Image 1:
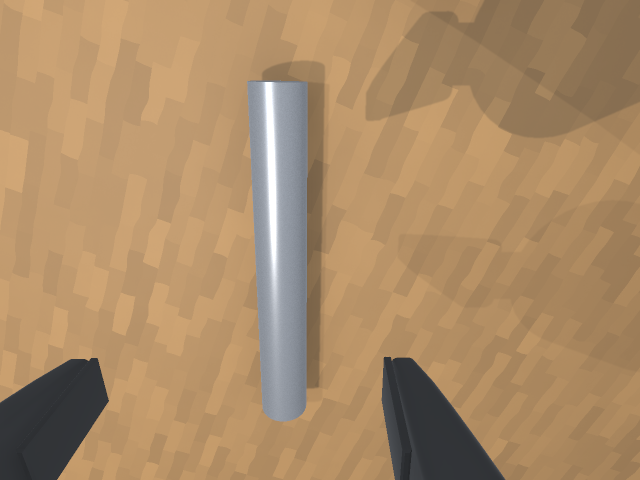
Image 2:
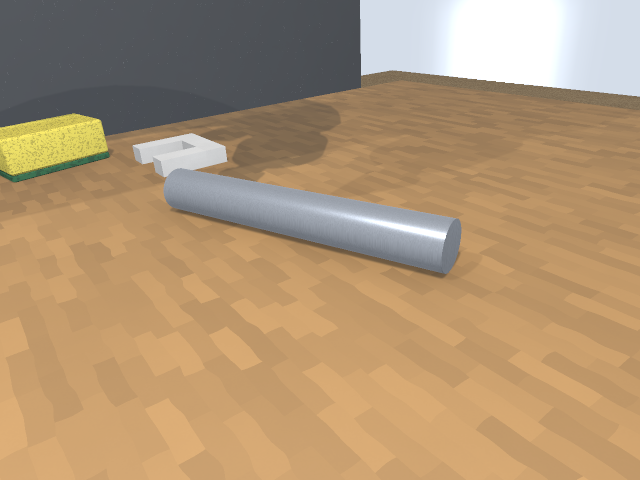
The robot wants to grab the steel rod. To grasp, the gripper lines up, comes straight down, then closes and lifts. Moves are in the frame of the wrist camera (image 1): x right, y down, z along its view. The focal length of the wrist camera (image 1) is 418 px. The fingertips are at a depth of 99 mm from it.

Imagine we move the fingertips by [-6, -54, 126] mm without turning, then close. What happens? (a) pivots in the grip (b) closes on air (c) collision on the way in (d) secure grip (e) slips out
e
